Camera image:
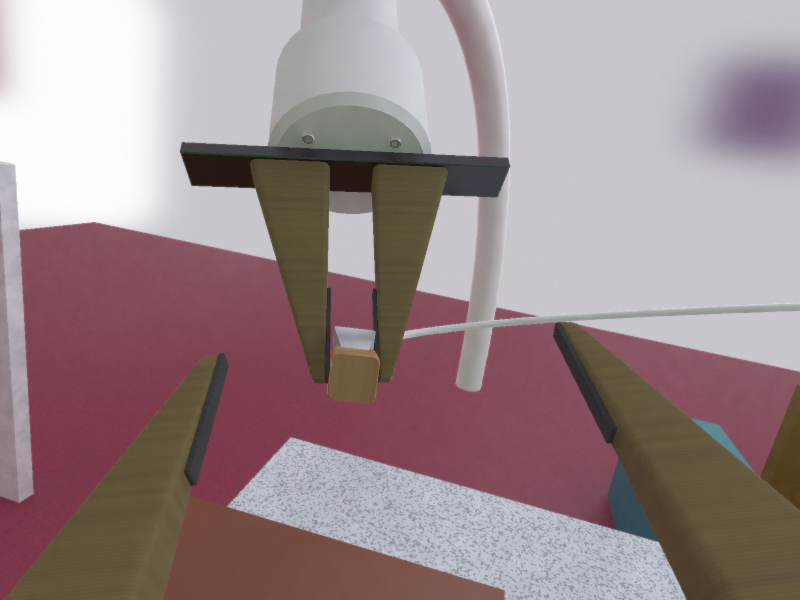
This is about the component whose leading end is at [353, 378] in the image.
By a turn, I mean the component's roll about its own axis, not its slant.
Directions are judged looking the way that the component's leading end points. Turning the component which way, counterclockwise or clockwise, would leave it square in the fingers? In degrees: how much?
6° clockwise
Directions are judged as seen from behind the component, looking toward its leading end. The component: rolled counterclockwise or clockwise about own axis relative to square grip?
Counterclockwise
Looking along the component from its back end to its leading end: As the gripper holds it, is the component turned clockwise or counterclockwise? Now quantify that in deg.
6° counterclockwise
